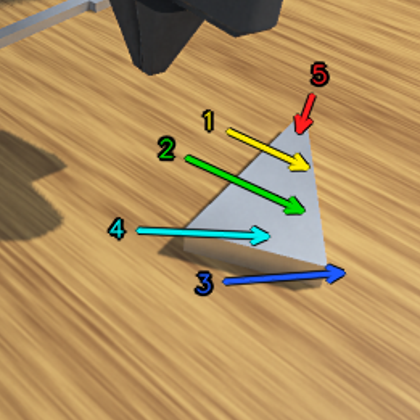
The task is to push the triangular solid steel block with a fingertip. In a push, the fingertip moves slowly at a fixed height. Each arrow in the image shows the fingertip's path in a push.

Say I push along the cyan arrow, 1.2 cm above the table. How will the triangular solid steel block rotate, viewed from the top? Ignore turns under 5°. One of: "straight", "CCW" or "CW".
CCW
